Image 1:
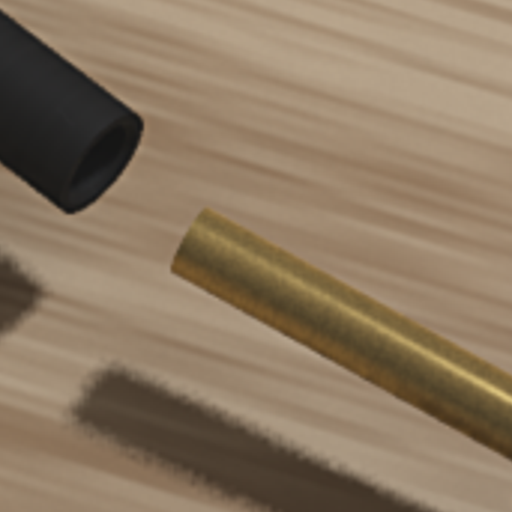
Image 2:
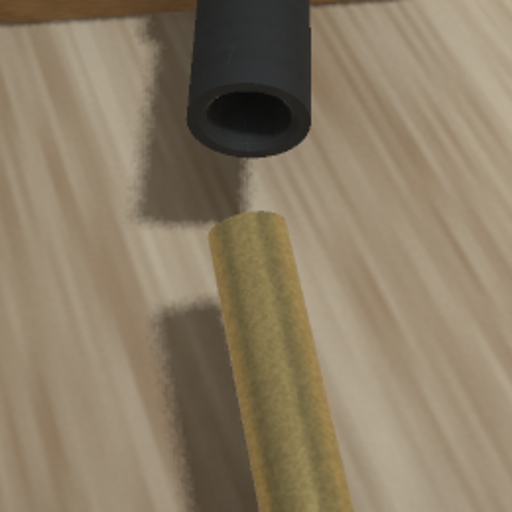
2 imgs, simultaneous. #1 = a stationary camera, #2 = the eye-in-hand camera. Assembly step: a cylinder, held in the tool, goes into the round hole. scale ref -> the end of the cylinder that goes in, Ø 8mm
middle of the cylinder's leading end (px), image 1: [189, 239]
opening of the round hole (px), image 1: [101, 163]
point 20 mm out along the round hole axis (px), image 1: [241, 271]
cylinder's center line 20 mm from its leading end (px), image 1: [352, 330]
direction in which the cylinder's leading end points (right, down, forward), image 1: [-0.87, -0.48, 0.15]
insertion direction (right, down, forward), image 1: [-0.75, -0.57, 0.32]
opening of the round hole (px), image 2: [249, 122]
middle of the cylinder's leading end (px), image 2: [247, 231]
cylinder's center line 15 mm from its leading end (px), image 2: [277, 371]
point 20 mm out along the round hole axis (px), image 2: [241, 288]
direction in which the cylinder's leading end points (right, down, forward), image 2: [-0.26, -0.83, 0.50]
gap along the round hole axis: 12.6 mm
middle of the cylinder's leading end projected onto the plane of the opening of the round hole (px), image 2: [251, 132]
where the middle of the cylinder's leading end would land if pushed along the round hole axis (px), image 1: [102, 172]
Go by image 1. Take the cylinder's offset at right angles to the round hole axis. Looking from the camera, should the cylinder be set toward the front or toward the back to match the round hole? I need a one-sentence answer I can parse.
It should be set toward the front.
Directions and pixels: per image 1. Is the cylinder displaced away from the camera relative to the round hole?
Yes
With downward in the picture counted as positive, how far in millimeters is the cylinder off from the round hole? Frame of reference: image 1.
+0.7 mm
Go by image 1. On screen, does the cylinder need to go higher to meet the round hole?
Yes
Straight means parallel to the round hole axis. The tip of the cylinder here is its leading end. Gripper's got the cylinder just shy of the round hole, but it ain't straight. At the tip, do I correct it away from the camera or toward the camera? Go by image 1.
Away
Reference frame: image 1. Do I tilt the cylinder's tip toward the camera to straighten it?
No.
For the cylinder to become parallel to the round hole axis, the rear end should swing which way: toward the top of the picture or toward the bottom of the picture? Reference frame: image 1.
down
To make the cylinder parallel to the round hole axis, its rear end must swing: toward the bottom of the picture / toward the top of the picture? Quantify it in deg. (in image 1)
9 degrees down
